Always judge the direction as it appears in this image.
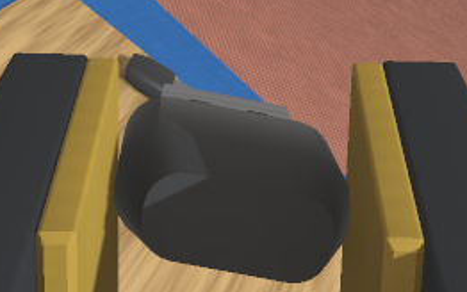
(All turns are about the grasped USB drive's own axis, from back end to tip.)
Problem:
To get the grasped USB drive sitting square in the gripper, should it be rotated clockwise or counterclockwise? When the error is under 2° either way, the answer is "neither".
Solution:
Counterclockwise
